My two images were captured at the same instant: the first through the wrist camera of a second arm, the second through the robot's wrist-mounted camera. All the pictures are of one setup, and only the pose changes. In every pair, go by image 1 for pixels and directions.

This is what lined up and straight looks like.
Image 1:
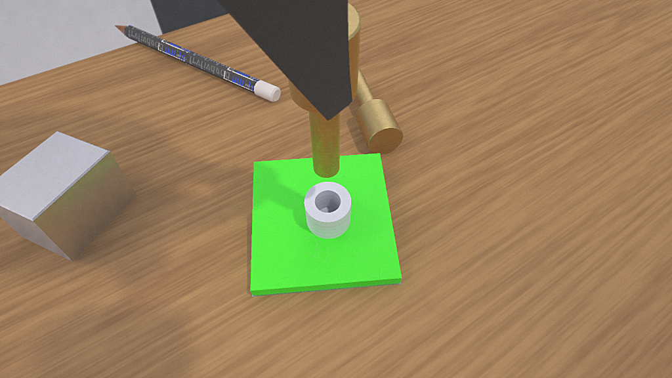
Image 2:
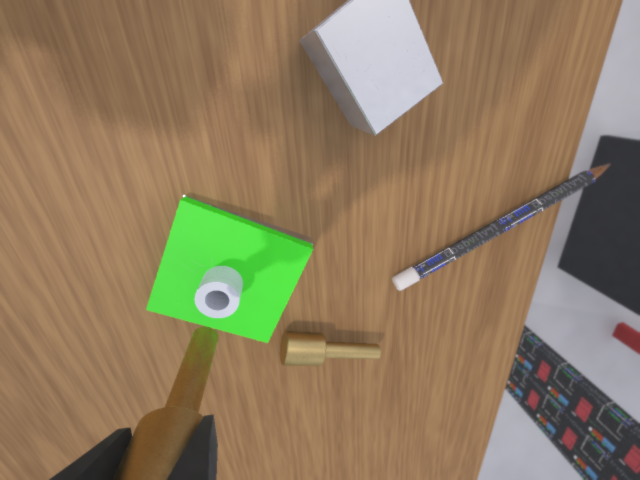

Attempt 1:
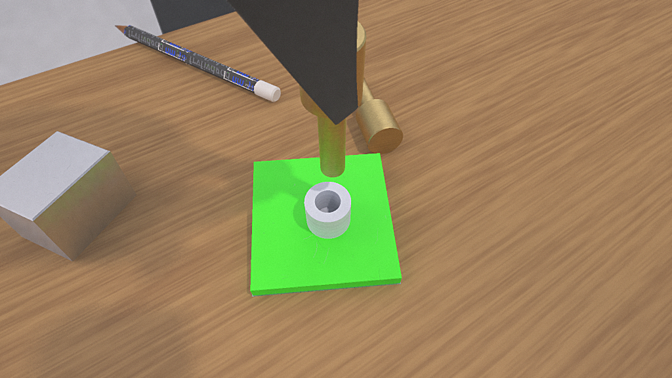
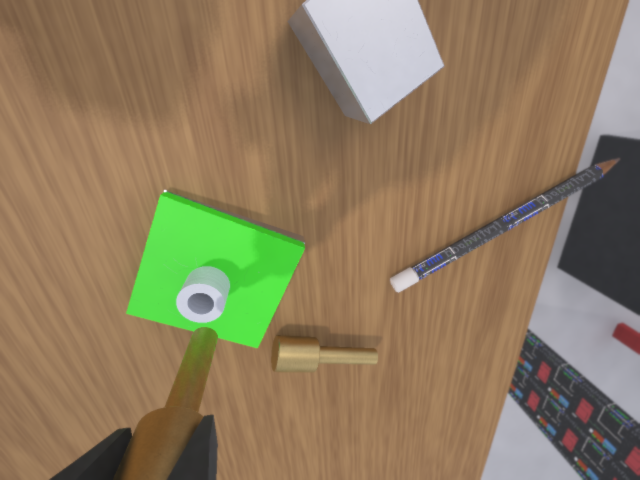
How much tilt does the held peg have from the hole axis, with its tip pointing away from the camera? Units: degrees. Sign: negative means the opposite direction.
0.0
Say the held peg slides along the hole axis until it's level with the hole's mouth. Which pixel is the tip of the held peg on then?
[333, 188]
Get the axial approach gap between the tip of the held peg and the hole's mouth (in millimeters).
15.9 mm
